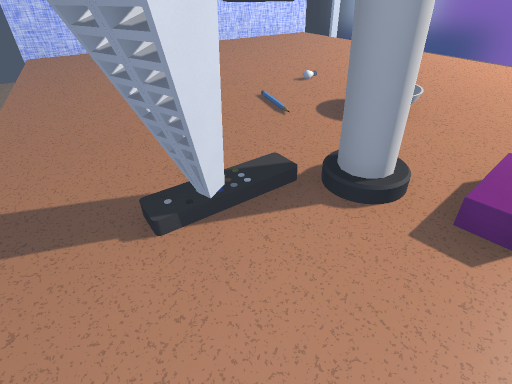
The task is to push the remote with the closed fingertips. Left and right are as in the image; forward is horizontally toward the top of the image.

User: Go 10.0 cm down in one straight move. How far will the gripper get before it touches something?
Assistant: About 8.7 cm
